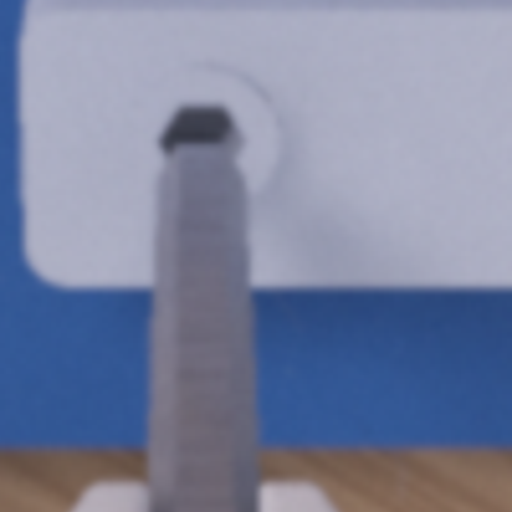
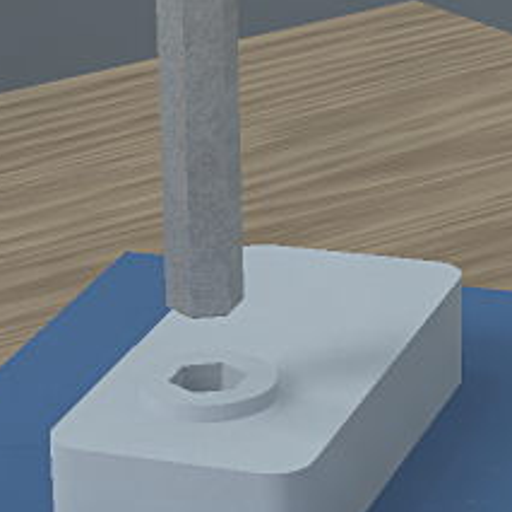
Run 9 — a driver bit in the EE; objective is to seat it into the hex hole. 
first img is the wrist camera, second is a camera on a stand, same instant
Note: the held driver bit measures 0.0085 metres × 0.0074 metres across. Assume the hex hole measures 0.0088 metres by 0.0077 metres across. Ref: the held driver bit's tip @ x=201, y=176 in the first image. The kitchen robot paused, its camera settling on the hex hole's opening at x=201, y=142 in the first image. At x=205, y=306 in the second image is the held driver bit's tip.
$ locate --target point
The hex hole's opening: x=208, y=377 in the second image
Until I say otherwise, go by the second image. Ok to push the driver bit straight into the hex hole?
Yes. It's lined up and straight, so slide it straight in.
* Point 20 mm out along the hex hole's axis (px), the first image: x=202, y=229
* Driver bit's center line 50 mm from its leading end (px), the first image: x=203, y=440
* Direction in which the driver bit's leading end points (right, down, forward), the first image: [0.00, -0.45, 0.89]
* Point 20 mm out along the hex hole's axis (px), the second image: x=201, y=203
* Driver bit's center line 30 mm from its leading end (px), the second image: x=197, y=38
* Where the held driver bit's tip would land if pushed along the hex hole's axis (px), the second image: x=207, y=377
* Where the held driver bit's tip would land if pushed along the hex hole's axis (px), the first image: x=201, y=142
